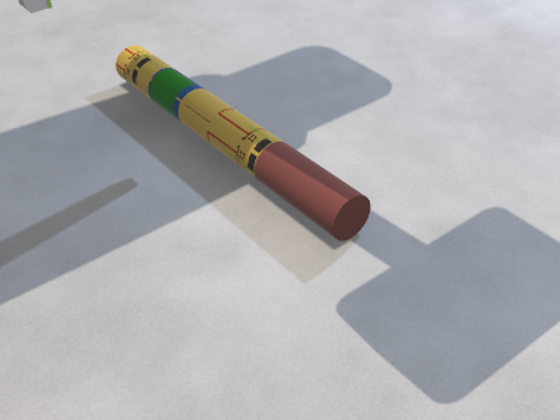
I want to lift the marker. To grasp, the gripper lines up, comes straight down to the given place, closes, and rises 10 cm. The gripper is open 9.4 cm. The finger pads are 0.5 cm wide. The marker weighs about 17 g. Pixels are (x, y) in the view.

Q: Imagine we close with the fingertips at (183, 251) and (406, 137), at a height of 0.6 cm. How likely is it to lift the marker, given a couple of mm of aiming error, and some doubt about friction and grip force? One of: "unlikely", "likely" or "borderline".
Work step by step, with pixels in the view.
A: Way in: clear.
The fingers overlap it by 1.0 cm from their tips.
Width at the pads: 1.5 cm
Once gripped, the pads press on it head-on.
Weight: about 17 g
Center of mass: (224, 128), 4.6 cm horizontally from the middle of where it's gripped
The pads can hold that.
Answer: likely
